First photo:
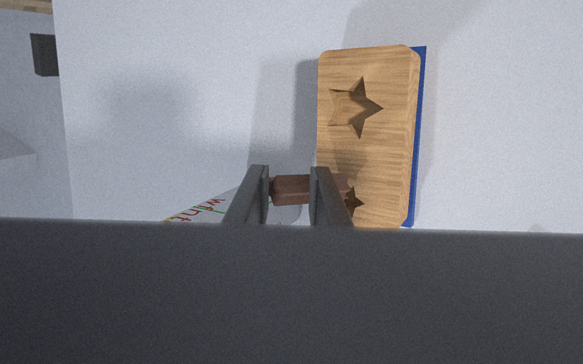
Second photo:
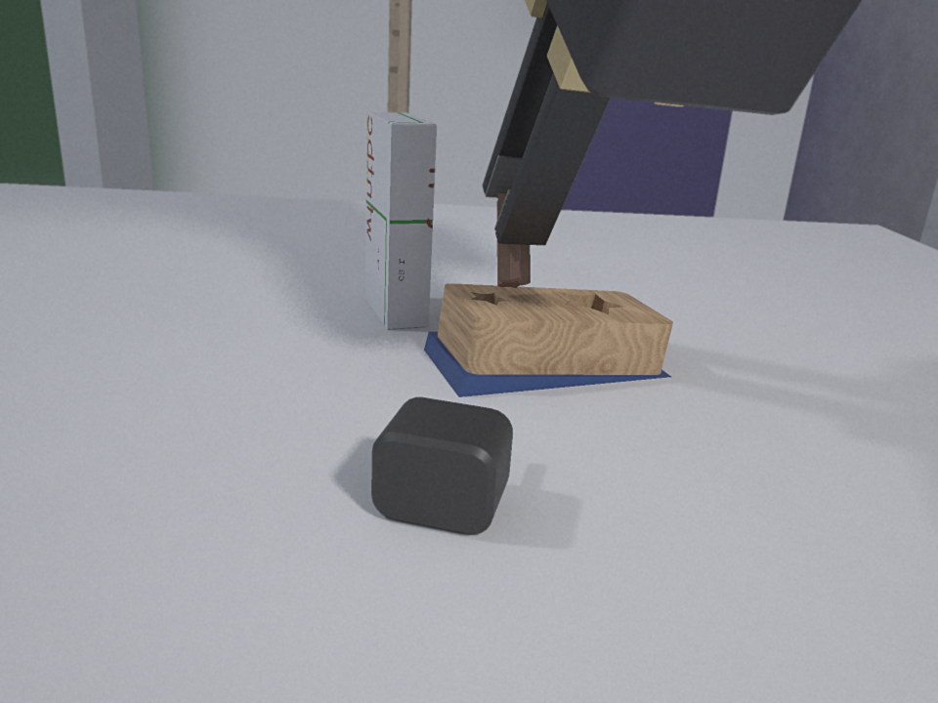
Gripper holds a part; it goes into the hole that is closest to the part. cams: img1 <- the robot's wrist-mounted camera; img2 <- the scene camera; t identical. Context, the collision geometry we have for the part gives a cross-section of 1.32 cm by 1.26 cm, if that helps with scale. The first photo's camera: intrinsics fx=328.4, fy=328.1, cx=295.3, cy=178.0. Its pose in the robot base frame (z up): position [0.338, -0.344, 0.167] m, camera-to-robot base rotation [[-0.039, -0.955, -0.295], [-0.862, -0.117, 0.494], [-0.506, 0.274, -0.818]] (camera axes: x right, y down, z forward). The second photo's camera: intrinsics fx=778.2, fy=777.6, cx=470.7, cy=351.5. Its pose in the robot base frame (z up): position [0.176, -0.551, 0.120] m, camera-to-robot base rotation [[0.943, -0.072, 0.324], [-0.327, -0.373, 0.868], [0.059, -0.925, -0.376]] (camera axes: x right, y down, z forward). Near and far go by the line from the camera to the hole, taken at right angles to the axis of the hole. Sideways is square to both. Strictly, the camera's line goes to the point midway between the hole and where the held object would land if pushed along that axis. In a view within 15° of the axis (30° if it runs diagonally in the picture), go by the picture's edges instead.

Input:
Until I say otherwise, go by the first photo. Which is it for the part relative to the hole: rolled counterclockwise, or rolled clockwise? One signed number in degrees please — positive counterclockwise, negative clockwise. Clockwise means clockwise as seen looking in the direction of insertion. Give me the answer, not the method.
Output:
-3
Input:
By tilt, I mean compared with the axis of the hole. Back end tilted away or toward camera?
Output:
away
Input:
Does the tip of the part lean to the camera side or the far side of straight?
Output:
It leans to the camera side, by 26°.
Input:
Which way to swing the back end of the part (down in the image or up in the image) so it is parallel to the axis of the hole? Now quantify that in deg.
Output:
Down, 22°
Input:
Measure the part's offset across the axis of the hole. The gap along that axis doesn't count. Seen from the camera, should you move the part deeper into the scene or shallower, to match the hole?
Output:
Deeper
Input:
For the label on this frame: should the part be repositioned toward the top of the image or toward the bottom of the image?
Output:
Bottom
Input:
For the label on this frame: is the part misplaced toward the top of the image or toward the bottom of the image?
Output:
Top
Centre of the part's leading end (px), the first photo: [344, 185]
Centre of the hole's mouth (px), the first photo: [347, 201]
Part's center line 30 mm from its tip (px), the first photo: [285, 188]
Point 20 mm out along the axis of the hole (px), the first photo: [330, 212]
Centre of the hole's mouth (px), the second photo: [488, 298]
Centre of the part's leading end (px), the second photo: [512, 284]
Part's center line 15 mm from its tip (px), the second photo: [512, 247]
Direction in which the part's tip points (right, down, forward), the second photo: [0.00, 0.98, -0.21]
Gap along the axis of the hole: 5.8 mm
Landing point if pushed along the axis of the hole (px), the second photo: [510, 299]
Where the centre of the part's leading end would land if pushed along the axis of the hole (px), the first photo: [348, 183]
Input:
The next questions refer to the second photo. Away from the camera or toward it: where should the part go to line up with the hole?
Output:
Toward it
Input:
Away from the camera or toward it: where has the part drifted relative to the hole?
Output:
Away from it
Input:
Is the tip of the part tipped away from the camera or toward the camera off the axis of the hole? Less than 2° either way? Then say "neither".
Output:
Toward
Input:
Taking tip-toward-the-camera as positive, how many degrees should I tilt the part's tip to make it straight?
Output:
-32 degrees
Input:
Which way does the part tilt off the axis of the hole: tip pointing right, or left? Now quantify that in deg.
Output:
Right, 9°
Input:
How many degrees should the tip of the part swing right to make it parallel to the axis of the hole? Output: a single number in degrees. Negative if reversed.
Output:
-9
